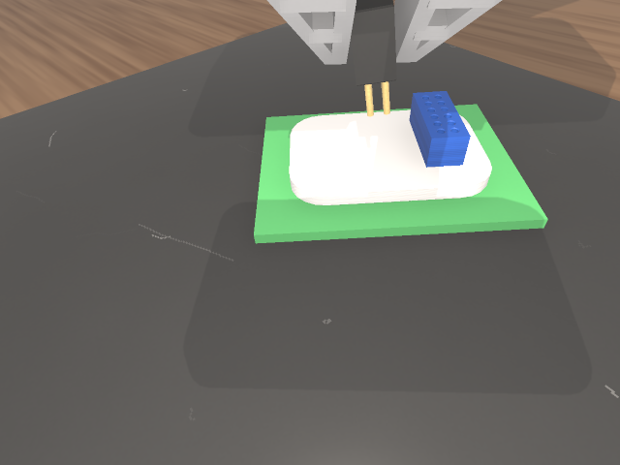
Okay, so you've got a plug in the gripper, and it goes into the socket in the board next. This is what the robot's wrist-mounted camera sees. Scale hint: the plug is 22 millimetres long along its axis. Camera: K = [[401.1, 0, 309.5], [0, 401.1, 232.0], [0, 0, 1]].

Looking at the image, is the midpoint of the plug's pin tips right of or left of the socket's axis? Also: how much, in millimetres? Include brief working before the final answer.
Lower end at (377, 94), socket at (439, 112)
Gap along the axis ≈ 11.7 mm
Pushed straight in, it lands at (374, 138)
Its miss has a component of 61.3 px left
Scale that way ≈ 3.93 px/mm
Offset = 61.3 / 3.93 = 15.6 mm
=> left, 15.6 mm
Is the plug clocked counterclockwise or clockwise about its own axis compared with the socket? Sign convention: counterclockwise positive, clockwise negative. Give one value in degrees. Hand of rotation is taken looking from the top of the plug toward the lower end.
-6
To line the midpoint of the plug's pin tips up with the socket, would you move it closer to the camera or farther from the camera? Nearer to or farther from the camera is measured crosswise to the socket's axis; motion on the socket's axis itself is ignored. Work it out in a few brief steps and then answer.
Lower end at (377, 94), socket at (439, 112)
Gap along the axis ≈ 11.7 mm
Pushed straight in, it lands at (374, 138)
Its miss has a component of 29.9 px closer to the camera
Scale that way ≈ 2.06 px/mm
Offset = 29.9 / 2.06 = 14.5 mm
=> farther
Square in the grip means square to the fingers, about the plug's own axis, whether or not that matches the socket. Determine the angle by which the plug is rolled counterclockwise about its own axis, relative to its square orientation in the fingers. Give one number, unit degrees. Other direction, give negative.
-6
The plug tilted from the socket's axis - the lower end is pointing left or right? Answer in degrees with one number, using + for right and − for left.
7
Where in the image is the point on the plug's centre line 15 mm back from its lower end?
(372, 26)
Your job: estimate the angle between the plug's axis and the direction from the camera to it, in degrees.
63°
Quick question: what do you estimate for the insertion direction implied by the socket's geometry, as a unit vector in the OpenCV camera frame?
[0.06, 0.69, 0.72]
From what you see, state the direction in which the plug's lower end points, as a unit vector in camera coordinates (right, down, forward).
[0.19, 0.69, 0.70]
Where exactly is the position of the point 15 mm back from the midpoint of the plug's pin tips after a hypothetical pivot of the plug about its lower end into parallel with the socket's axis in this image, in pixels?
(381, 25)
